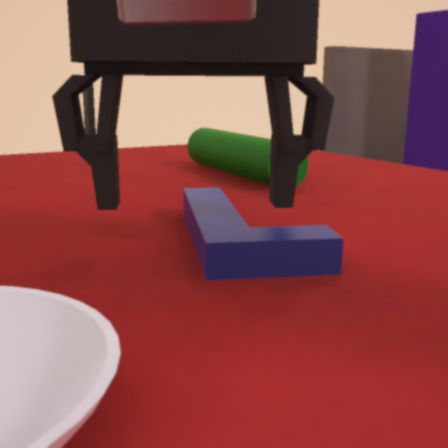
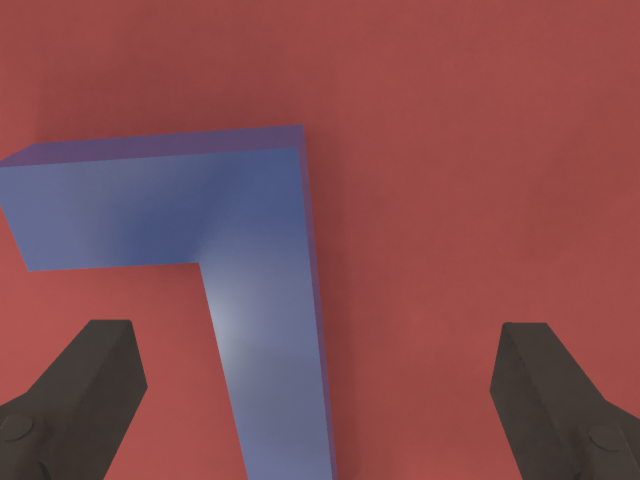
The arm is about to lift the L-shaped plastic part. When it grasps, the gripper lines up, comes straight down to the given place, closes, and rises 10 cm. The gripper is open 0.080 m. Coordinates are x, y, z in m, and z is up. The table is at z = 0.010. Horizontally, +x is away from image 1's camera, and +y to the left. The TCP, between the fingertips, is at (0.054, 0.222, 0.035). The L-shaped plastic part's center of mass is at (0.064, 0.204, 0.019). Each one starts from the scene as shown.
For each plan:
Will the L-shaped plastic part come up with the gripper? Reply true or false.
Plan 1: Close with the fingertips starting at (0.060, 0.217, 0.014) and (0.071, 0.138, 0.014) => false
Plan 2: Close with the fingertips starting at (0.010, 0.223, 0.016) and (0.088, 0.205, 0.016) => false
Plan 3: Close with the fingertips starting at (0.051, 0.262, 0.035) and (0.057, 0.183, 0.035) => false
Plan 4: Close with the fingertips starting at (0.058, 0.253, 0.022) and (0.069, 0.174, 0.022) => true
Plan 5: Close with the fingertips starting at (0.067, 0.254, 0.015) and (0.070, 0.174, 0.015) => true
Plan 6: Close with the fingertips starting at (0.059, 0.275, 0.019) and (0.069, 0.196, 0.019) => true
